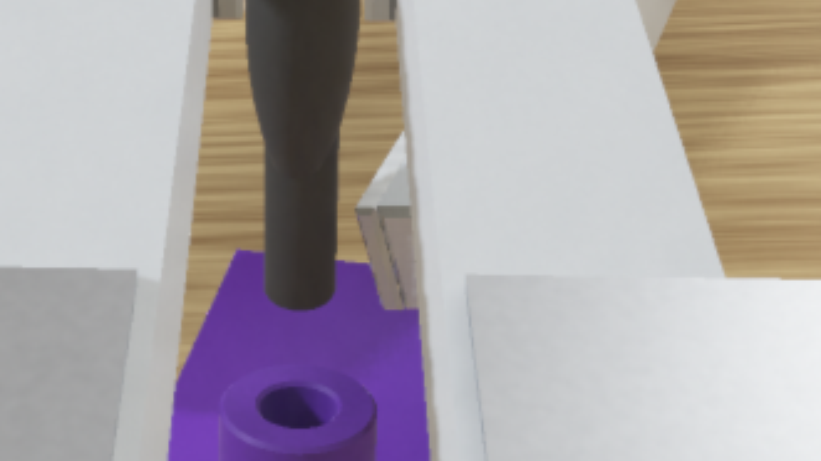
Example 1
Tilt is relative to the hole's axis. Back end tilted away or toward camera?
toward
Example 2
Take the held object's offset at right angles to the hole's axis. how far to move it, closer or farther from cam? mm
closer, 4.6 mm
